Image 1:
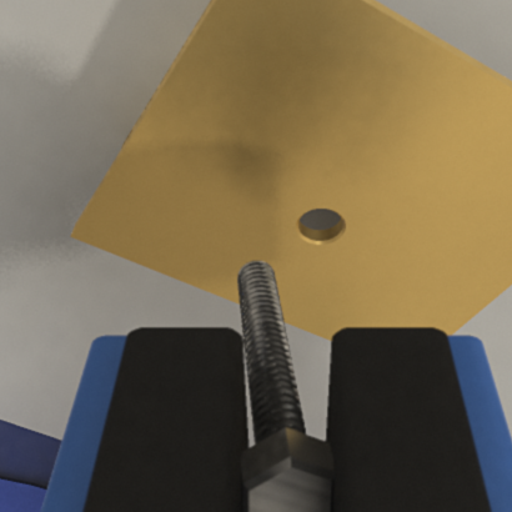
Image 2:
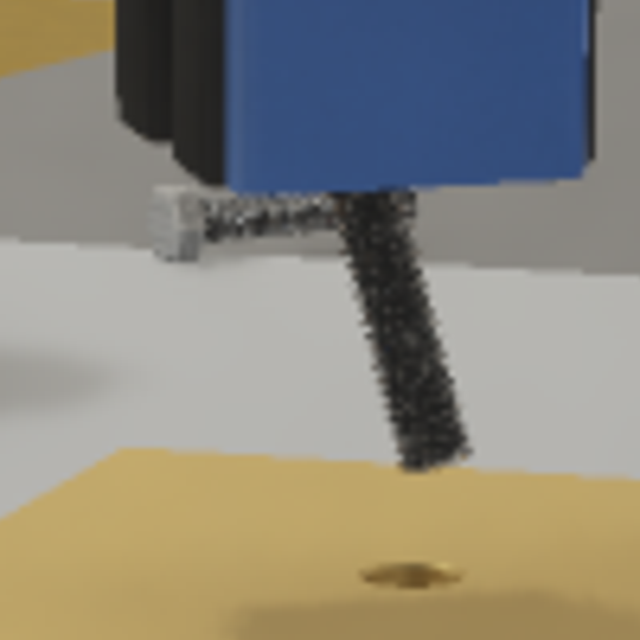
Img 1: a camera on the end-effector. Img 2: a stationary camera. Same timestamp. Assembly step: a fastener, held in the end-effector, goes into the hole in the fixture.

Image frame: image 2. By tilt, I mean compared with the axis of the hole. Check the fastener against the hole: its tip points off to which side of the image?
Right
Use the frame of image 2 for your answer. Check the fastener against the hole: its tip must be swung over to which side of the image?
Left
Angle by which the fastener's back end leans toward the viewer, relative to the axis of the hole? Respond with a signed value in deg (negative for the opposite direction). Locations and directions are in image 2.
-5
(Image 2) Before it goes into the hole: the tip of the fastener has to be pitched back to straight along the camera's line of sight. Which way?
Away from the lens
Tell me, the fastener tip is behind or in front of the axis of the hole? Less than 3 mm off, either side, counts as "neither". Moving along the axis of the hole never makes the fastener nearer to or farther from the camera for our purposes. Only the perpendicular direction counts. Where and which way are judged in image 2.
In front
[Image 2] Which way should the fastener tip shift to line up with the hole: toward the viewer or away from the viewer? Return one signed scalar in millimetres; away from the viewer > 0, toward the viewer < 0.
8.8
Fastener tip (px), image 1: (255, 275)
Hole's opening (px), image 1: (320, 226)
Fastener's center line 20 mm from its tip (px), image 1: (274, 398)
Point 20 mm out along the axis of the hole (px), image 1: (328, 354)
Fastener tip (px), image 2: (437, 464)
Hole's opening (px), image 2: (413, 574)
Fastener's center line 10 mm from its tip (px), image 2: (396, 312)
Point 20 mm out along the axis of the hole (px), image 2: (416, 272)
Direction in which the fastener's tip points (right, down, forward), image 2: [0.29, 0.93, 0.22]
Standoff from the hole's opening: 9.3 mm
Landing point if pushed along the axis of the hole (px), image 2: (435, 607)
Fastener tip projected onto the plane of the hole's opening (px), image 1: (258, 222)
